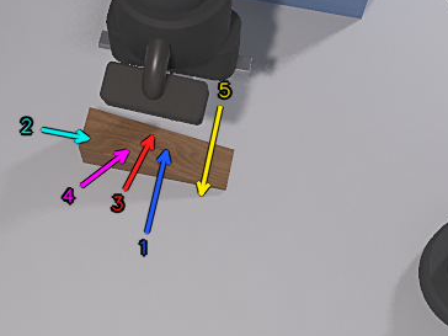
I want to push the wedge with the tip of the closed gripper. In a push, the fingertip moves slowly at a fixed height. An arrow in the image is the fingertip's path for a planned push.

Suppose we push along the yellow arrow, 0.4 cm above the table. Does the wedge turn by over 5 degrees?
Yes
